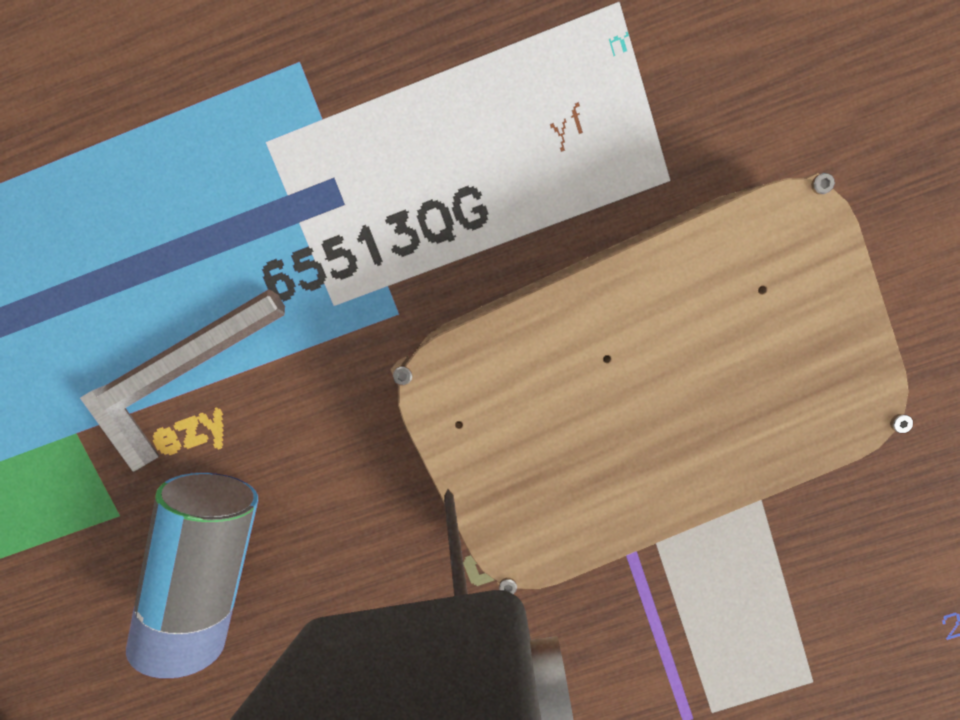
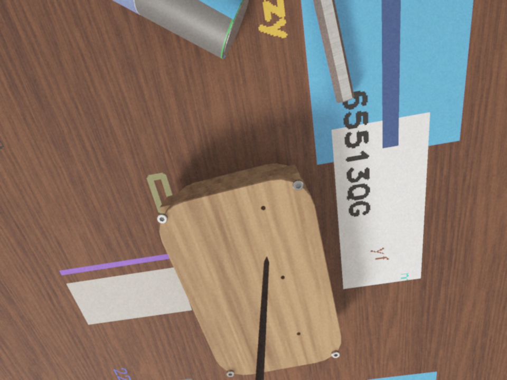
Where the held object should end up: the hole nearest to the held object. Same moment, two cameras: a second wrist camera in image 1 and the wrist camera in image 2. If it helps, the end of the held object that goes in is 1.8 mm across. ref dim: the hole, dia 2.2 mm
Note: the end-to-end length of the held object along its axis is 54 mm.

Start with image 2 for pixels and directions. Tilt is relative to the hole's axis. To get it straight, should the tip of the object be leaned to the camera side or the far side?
Lean it 5.7° to the far side.

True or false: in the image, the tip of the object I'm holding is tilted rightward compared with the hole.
True

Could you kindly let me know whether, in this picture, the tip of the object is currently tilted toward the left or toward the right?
The tip is tilted toward the right.

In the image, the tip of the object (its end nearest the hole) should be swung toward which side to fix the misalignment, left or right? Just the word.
left
